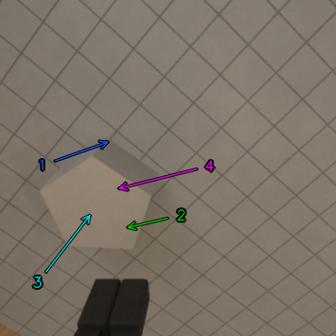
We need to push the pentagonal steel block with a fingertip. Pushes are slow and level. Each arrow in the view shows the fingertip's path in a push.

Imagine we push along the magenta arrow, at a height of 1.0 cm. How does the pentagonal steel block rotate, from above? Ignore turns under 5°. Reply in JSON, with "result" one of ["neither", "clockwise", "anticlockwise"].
{"result": "neither"}
